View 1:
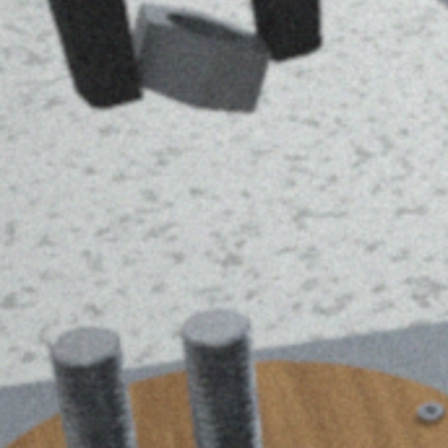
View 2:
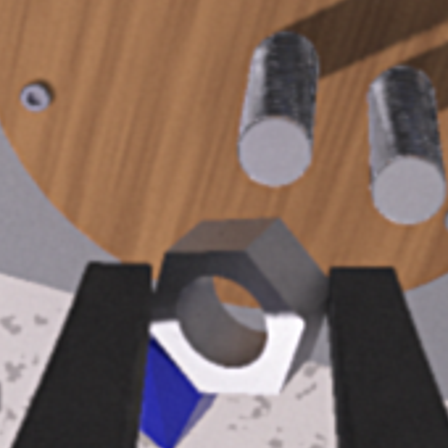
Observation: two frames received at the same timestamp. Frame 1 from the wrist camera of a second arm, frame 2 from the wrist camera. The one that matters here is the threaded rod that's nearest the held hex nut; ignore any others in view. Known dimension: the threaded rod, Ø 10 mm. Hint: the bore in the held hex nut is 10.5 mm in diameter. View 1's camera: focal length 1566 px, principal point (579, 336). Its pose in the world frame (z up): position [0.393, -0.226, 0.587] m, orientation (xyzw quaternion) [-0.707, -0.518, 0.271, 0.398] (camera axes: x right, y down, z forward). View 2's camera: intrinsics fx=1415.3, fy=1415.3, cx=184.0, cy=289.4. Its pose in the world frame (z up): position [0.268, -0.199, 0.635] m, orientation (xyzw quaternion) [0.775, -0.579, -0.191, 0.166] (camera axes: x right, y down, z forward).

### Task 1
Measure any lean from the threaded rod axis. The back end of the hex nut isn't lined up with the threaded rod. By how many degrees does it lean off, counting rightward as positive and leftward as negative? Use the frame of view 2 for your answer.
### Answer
-22°

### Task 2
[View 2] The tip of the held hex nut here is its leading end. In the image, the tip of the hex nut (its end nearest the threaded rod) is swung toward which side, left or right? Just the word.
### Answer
right

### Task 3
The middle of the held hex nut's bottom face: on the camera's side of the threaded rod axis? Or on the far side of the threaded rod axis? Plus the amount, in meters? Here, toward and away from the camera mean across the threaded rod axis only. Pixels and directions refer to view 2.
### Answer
0.000 m

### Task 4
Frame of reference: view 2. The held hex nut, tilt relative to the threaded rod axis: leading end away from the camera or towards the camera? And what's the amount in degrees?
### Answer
2 degrees towards

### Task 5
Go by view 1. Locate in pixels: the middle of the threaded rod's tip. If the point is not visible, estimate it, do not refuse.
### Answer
(215, 324)

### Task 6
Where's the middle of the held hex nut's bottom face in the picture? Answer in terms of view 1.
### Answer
(189, 89)

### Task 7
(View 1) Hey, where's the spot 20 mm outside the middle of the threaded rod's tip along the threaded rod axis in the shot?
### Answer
(201, 201)

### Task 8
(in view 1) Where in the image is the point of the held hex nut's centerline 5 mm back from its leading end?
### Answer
(199, 53)

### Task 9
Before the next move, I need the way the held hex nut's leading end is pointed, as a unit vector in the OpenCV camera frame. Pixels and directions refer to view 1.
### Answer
[-0.34, 0.89, 0.32]

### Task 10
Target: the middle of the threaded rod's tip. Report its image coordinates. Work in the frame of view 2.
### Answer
(274, 152)

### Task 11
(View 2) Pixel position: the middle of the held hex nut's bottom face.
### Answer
(257, 287)

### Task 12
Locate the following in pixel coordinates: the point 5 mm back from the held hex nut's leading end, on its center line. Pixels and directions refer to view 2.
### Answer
(236, 308)

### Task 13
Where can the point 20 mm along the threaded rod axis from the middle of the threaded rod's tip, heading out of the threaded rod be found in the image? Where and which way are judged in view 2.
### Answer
(266, 220)

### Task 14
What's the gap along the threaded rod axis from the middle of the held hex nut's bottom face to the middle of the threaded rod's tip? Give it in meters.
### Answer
0.037 m

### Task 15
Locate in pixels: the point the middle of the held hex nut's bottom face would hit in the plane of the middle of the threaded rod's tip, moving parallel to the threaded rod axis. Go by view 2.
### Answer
(274, 151)

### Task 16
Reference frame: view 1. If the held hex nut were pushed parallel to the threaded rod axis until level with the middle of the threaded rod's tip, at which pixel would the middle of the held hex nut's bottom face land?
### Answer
(215, 325)

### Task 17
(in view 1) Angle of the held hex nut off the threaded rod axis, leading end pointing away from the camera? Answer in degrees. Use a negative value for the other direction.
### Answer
-8

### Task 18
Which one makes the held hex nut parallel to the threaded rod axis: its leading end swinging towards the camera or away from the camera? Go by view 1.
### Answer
away
